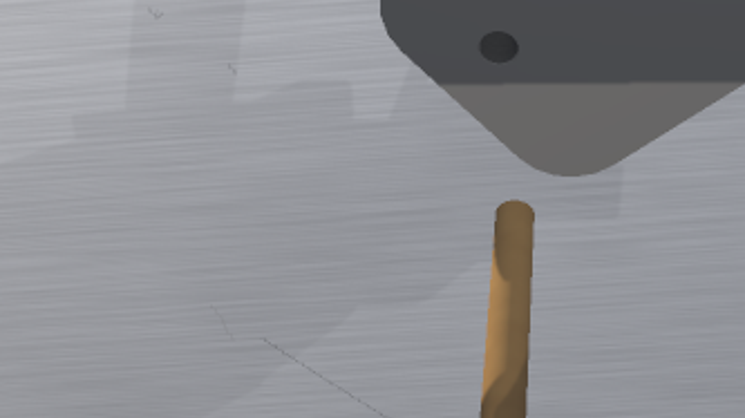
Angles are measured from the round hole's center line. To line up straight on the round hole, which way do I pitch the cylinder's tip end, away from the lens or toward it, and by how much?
Away from the lens, 2°
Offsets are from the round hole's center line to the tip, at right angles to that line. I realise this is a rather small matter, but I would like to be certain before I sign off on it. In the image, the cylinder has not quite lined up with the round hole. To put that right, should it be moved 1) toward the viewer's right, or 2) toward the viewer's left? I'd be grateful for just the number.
2
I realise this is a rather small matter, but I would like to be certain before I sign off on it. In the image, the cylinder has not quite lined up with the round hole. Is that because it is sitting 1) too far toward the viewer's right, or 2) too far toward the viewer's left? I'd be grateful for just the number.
1
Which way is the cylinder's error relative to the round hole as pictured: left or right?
Right
